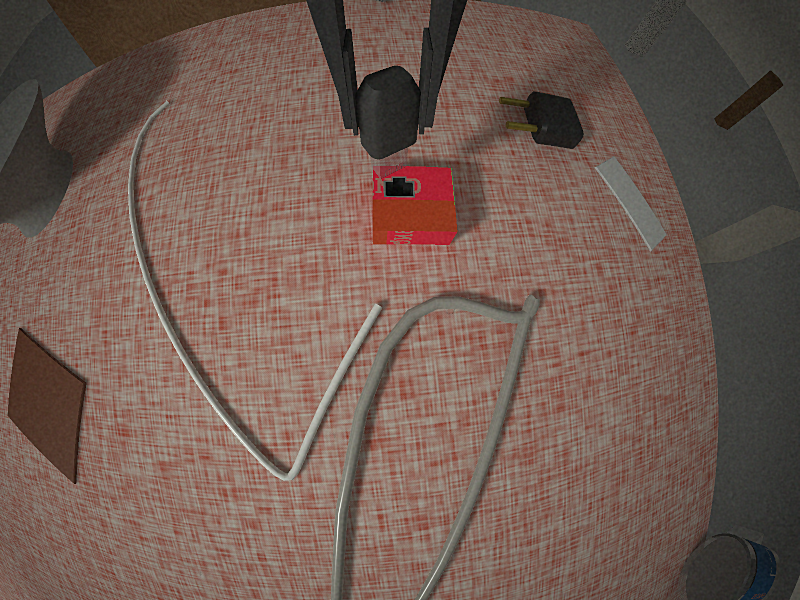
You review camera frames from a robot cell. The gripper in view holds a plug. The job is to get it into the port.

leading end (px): [389, 167]
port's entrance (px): [399, 188]
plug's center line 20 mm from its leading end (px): [388, 131]
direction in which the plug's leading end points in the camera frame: [-0.01, 0.26, 0.96]
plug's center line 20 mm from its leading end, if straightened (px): [391, 134]
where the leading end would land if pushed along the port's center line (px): [387, 189]
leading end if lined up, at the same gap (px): [402, 166]
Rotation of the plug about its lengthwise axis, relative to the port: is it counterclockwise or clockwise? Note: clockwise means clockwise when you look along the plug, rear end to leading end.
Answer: counterclockwise
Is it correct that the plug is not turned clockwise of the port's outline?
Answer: Yes
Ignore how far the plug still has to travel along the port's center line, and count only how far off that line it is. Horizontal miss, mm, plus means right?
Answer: -4.9 mm
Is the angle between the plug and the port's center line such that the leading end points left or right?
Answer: right
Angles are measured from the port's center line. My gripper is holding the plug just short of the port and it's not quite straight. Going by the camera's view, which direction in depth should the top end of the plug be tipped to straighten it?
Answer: Toward the camera
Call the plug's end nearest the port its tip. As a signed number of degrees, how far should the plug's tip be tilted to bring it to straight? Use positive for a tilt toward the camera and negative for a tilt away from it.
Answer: -4°
